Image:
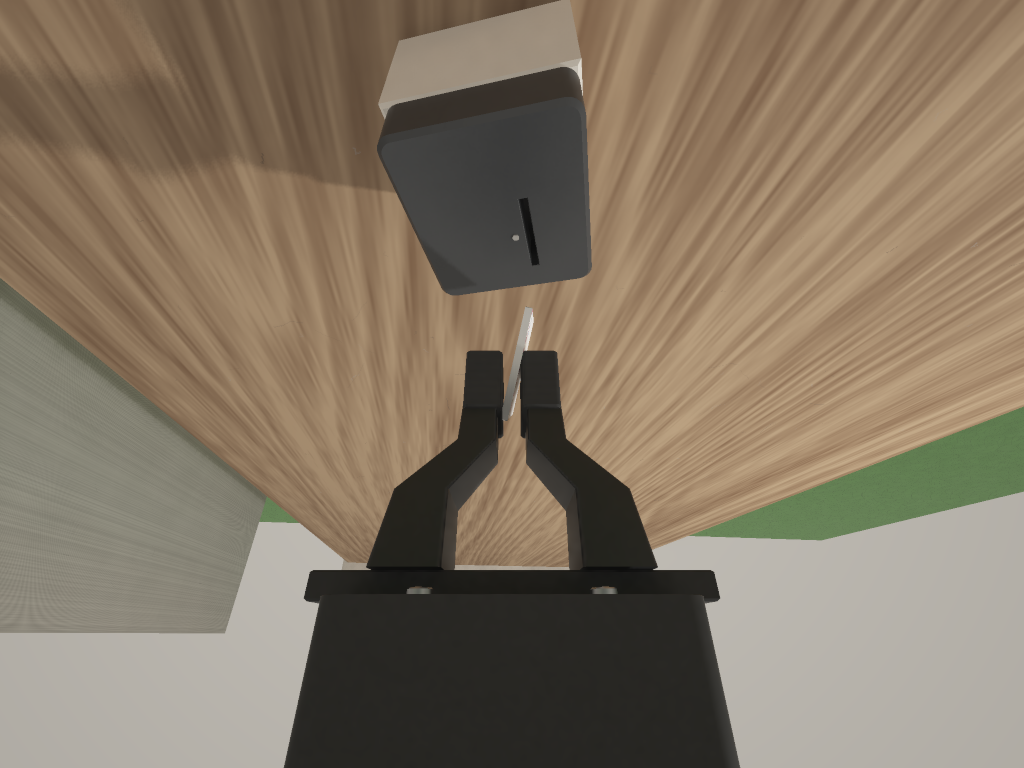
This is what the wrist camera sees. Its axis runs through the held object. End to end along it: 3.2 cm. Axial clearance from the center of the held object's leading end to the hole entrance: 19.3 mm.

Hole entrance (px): [529, 234]
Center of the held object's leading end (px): [529, 314]
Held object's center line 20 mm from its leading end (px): [515, 378]
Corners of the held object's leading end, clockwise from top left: [525, 306], [532, 307], [533, 321], [527, 319]
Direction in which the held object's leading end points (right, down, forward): [0.22, -0.98, -0.01]
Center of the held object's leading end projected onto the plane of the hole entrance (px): [528, 269]
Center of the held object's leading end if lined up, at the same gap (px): [531, 281]

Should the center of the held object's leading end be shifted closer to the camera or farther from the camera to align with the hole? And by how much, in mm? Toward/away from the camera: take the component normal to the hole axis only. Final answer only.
13.7 mm closer

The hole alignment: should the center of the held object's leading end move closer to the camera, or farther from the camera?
Closer

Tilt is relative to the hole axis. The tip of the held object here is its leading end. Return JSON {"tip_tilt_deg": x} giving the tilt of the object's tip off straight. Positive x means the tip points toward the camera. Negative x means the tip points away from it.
{"tip_tilt_deg": 31}

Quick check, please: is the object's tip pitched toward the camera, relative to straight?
Yes

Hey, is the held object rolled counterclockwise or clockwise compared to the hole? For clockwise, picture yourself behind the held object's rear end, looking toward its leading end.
Clockwise
